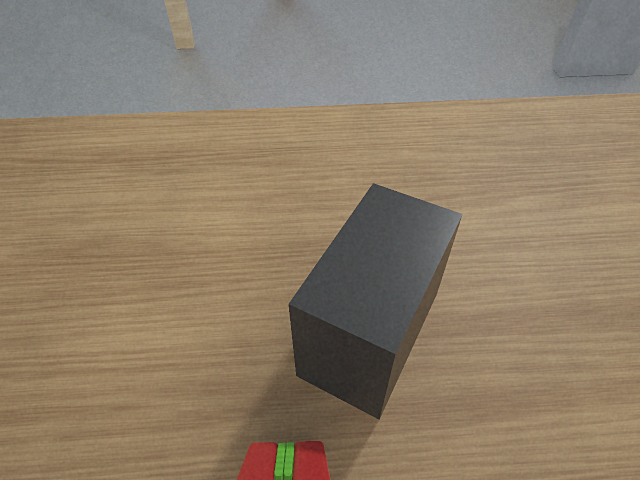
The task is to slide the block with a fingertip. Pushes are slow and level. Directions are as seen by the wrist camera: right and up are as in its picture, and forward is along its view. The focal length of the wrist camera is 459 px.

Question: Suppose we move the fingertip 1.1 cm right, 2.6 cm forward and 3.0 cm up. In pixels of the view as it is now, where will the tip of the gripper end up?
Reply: [323, 345]

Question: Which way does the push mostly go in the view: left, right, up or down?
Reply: up

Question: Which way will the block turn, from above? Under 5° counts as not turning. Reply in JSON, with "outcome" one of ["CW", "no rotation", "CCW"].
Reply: {"outcome": "CW"}
